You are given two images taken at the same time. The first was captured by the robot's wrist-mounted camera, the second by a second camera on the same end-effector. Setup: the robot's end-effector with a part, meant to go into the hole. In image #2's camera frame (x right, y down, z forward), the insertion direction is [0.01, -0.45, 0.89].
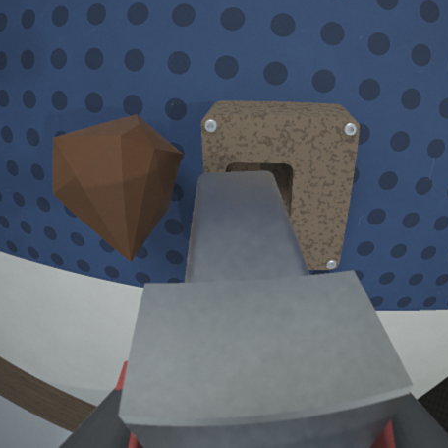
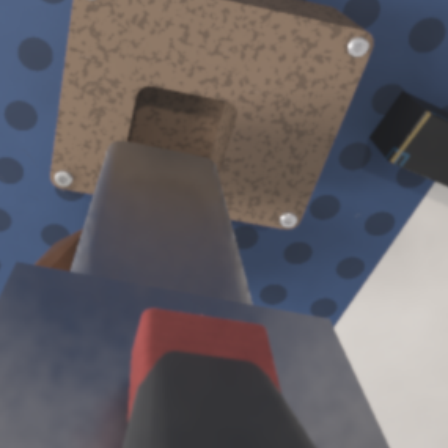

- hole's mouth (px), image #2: x=178, y=139
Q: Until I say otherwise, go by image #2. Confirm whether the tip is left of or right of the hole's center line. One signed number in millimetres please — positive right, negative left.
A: -8.8
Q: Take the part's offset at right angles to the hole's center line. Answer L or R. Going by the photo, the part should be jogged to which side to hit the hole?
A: R
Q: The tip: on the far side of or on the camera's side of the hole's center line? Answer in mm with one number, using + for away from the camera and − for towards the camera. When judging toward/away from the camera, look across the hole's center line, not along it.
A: 8.7
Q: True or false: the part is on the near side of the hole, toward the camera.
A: False
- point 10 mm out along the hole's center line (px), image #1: x=258, y=202
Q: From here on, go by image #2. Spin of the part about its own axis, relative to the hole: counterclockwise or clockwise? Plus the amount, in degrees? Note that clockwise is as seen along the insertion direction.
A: 0°
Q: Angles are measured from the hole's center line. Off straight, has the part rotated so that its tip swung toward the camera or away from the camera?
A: Away from the camera
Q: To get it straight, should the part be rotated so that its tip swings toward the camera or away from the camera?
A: Toward the camera
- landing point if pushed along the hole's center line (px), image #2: x=155, y=159
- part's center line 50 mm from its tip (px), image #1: x=243, y=270
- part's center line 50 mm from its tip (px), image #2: x=149, y=290
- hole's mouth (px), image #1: x=259, y=193
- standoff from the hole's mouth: 25.4 mm
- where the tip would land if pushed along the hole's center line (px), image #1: x=240, y=182
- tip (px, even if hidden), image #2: x=153, y=197
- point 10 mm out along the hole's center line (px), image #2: x=179, y=152
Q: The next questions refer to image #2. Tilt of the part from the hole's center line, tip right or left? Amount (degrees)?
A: 0°
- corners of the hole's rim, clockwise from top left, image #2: x=138, y=83, x=240, y=104, x=214, y=189, x=120, y=172
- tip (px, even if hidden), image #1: x=236, y=205
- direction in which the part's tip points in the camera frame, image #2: [0.00, -0.32, 0.95]
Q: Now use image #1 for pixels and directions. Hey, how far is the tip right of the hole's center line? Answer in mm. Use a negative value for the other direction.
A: -11.0
